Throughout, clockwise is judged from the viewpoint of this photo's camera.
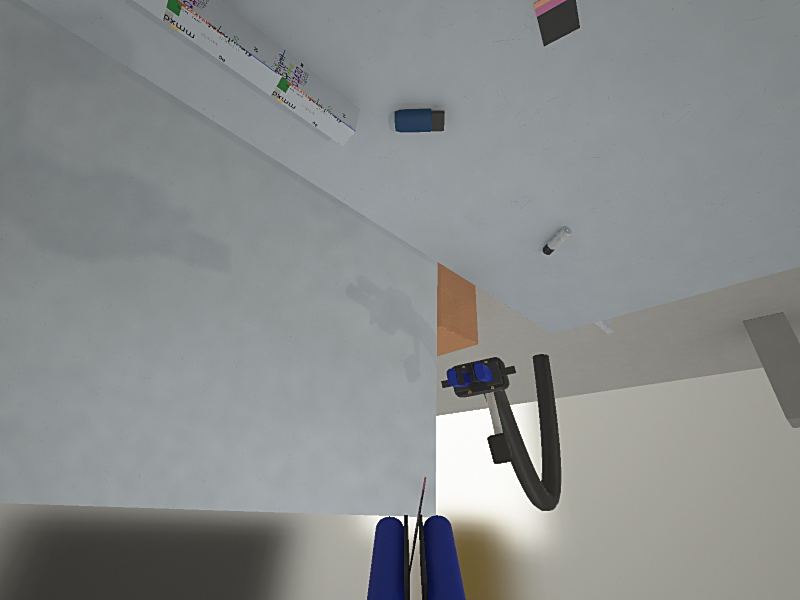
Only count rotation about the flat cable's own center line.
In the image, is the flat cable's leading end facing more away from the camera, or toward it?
Away

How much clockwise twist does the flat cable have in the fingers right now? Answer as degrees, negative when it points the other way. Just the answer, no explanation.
+11
